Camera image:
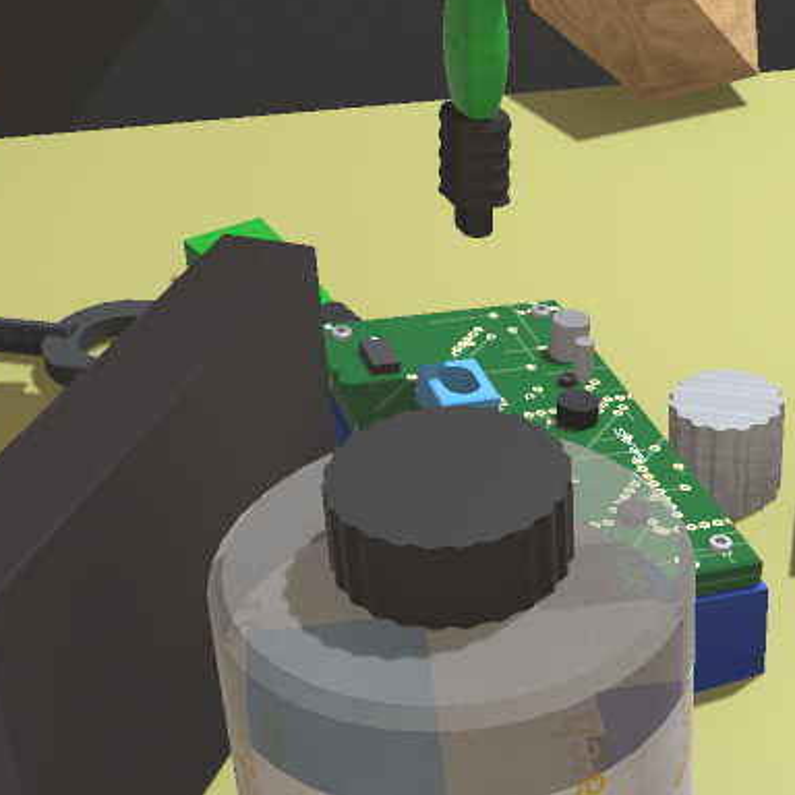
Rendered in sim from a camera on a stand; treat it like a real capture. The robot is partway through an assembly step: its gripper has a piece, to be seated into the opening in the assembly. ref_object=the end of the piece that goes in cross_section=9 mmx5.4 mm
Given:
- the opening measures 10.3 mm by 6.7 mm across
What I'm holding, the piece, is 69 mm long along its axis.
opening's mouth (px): [458, 379]
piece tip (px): [473, 229]
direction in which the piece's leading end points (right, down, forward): [-0.05, 0.89, 0.45]
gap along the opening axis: 24.7 mm
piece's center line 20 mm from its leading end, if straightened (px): [479, 125]
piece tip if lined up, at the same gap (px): [465, 257]
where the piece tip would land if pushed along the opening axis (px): [466, 349]
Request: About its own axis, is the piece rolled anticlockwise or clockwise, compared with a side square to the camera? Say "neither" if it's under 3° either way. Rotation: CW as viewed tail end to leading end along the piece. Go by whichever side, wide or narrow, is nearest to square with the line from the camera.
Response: anticlockwise
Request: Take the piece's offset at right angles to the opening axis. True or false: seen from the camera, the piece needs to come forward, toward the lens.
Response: True
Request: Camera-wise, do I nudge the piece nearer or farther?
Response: nearer
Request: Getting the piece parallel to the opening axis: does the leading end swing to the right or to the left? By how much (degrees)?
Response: 2.7° left
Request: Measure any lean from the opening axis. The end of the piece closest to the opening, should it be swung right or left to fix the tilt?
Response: It should be swung left.
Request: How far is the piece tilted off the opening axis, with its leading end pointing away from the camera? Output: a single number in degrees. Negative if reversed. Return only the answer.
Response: -3.9
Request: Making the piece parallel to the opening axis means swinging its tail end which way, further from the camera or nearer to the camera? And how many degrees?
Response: 3.9° nearer
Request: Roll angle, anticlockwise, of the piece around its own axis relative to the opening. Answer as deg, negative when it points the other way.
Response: 2.4
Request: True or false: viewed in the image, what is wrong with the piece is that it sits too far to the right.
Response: True
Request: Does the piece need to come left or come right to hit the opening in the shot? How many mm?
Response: Left, 1.1 mm
